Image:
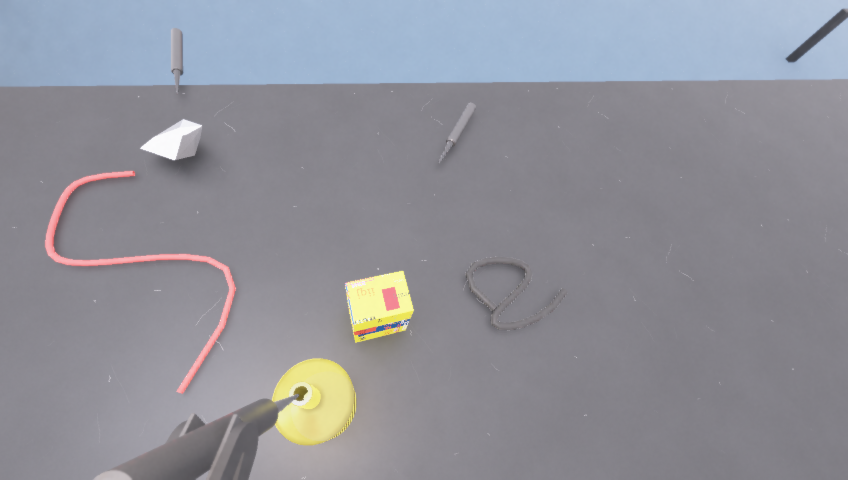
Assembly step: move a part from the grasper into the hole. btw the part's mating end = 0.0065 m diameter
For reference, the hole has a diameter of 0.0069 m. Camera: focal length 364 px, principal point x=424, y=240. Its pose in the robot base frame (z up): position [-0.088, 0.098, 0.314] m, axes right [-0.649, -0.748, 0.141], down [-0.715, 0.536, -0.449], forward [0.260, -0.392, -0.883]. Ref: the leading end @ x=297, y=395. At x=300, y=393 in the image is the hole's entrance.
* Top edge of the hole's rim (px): x=301, y=385
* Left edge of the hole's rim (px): x=293, y=393
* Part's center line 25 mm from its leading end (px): x=274, y=408
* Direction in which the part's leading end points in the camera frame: [0.03, 0.21, 0.98]
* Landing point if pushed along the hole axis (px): x=300, y=396
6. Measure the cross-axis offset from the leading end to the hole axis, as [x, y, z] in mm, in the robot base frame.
[1.0, -0.8, 0.0]
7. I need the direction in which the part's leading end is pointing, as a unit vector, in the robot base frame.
[0.09, -0.29, -0.95]
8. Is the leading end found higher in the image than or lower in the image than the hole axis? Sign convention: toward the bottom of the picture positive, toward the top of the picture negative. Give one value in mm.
1.3
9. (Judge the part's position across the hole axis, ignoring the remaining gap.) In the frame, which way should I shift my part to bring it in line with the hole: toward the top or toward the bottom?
top
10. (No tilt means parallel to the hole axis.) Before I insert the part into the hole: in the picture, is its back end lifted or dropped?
Dropped
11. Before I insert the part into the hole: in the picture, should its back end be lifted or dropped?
Lifted
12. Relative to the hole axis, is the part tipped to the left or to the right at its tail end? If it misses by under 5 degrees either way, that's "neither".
Left
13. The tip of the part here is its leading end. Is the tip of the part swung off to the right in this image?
Yes.
